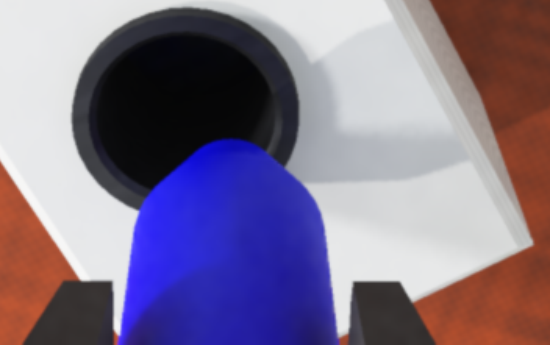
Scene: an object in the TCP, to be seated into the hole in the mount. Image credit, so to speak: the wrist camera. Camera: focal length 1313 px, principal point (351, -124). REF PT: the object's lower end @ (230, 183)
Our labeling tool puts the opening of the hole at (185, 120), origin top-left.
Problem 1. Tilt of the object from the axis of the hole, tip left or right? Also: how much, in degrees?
left, 1°
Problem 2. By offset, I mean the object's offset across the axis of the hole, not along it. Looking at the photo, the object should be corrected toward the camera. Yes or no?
Yes
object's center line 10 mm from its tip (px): (229, 254)
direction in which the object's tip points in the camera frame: [-0.08, -0.29, 0.95]
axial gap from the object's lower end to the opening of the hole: 2.3 mm
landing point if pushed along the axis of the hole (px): (230, 168)
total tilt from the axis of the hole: 1°
